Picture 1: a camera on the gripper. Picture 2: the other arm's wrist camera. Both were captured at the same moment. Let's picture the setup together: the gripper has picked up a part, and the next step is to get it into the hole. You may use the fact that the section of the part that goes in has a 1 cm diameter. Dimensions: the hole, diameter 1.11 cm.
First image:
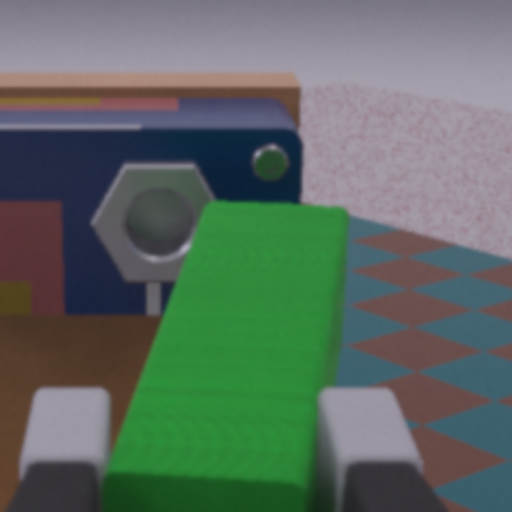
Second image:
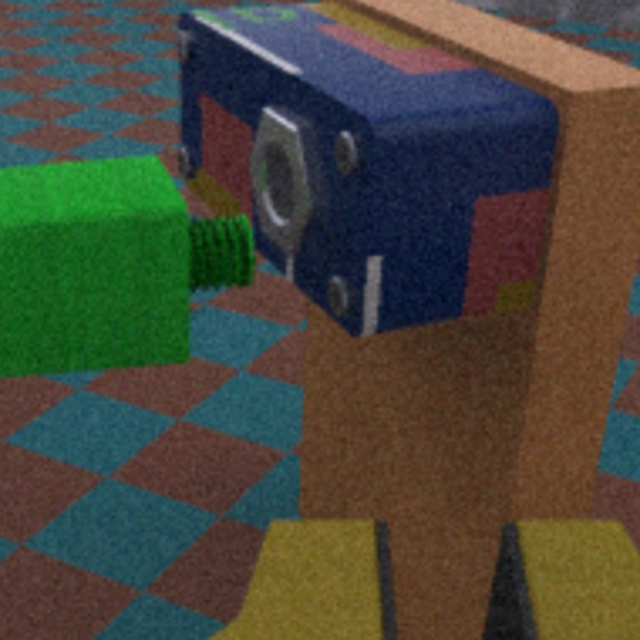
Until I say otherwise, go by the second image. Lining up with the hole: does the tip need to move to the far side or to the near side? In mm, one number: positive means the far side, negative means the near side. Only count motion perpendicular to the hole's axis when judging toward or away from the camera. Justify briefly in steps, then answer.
The second image: tip at (246, 250), hole at (277, 183)
The first image: tip at (278, 256), hole at (159, 225)
Let g be the gap along the axis, d the offset away from the second image's camera, and s the offset downward in the second image
s ≈ 8.6 mm
In the second image it looks 5.1 mm out along the axis: 0.92 g + 0.39 d - 0.01 s = 5.1
In the first image it looks 18.6 mm across the axis (right is positive): -0.93 d + 0.37 s = 18.6
Solving: g = 12.7 mm, d = -16.6 mm
Final answer: 16.6
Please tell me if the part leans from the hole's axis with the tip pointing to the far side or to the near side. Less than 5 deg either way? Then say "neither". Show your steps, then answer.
If it were straight, the part would be seen about 69° from end-on
It's seen about 76° from end-on
Its back end leans 76 - 69 = 7° to the far side, so its tip points to the near side
Final answer: near side
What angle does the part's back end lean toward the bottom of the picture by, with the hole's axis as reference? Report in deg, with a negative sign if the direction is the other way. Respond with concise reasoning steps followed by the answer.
Tip at (246, 250)
30 mm back along its center line: (17, 270)
If it were straight, that would be at (22, 283)
The difference has a component of 12.9 px toward the top of the picture
At about 8.09 px/mm, that's 12.9 / 8.09 = 1.6 mm
Its back end leans asin(1.6 / 30) = 3° that way, so its tip points toward the bottom of the picture
Final answer: -3
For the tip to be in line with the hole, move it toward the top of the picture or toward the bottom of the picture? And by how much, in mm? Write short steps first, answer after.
Tip at (246, 250), hole at (277, 183)
Gap along the axis ≈ 12.7 mm
Pushed straight in, it lands at (332, 238)
Its miss has a component of 61.5 px toward the bottom of the picture
Scale that way ≈ 7.13 px/mm
Offset = 61.5 / 7.13 = 8.6 mm
Final answer: up, 8.6 mm
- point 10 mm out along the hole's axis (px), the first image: (159, 241)
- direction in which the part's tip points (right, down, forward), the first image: [0.14, -0.40, 0.90]
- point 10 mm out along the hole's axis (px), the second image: (214, 191)
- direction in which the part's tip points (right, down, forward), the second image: [0.96, -0.12, 0.25]
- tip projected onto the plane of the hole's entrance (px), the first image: (272, 235)
